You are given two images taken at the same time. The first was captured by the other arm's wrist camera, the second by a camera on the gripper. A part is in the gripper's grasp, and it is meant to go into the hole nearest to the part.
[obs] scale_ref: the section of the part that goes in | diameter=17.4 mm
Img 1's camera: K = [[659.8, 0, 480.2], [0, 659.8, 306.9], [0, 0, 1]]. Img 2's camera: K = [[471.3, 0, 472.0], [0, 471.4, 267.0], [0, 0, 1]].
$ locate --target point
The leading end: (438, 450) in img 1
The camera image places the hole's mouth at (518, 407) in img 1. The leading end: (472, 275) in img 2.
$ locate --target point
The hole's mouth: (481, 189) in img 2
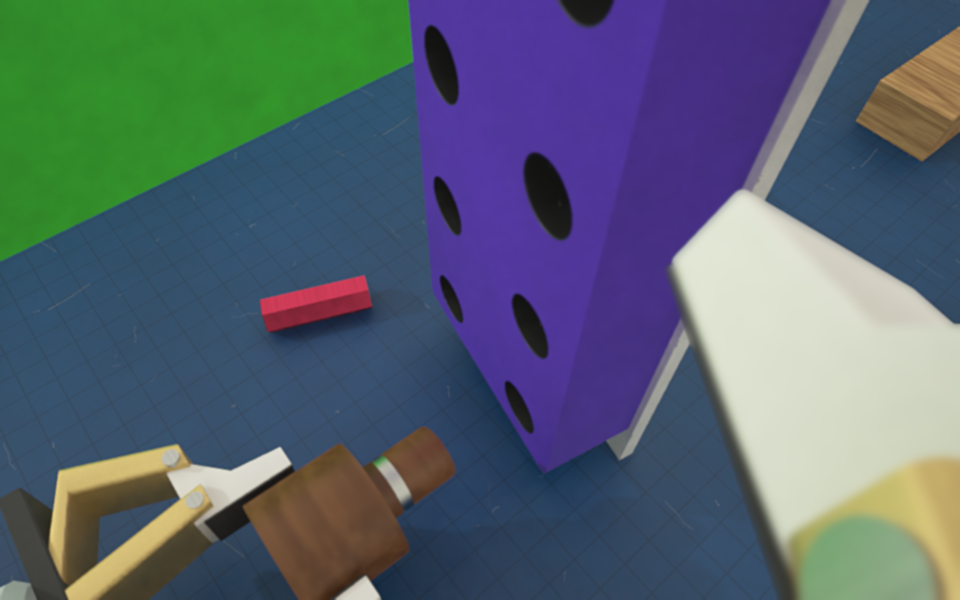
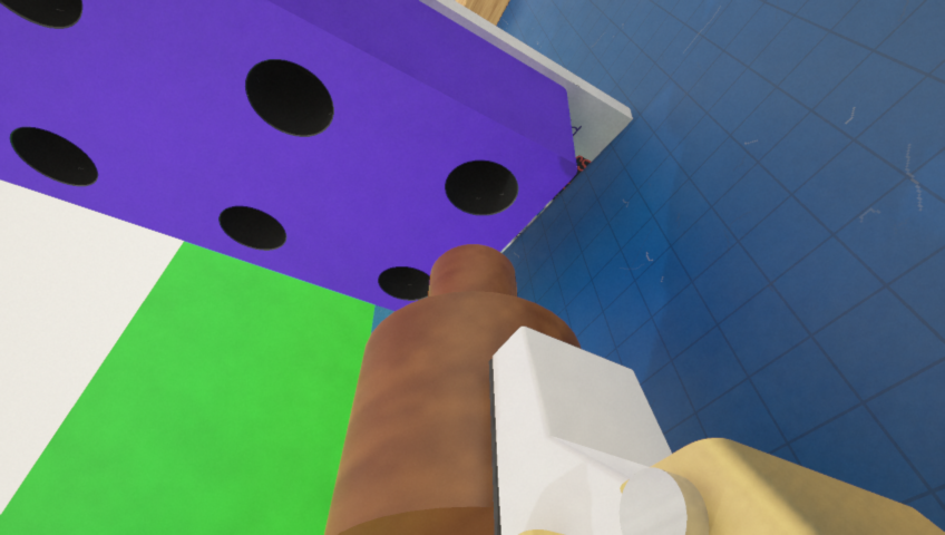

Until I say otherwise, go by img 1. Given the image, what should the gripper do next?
Tilt the part's back end 9° up in the image and 6° away from the camera, pivoting on its leading end. Move the part 1 mm up in the image and 2 mm away from the camera. Then push it straight in.
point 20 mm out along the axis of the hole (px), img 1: (462, 435)
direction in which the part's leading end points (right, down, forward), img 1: [0.78, -0.49, 0.40]
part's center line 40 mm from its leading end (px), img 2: (473, 464)
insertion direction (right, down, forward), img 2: [0.05, -0.78, 0.62]
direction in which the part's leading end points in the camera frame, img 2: [0.00, -0.66, 0.75]
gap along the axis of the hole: 29 mm
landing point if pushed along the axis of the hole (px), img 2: (478, 182)
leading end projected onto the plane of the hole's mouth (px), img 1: (521, 409)
